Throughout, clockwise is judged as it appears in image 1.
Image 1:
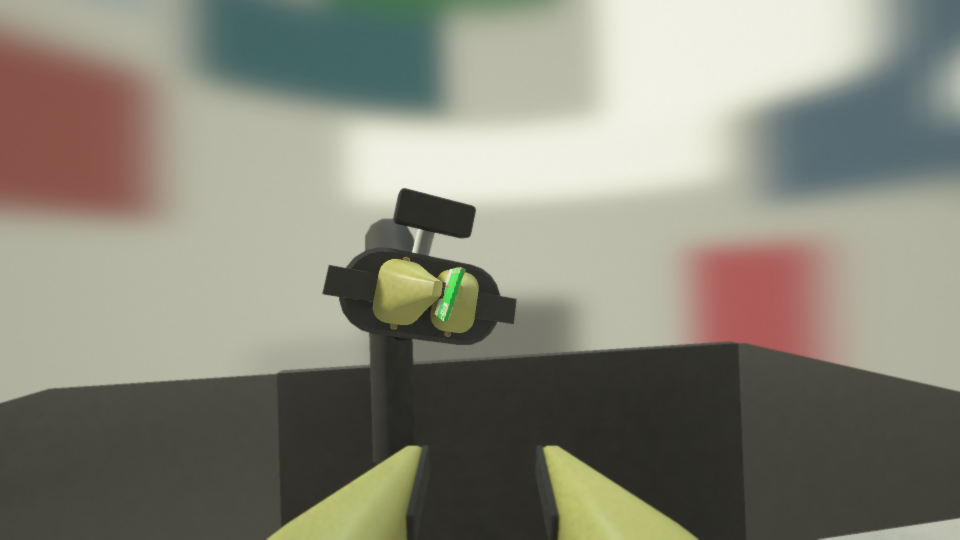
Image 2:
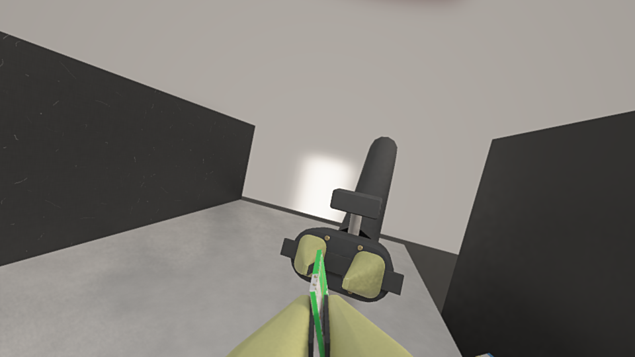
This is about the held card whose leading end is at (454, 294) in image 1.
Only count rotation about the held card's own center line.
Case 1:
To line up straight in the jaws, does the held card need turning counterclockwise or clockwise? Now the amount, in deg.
8.3° counterclockwise
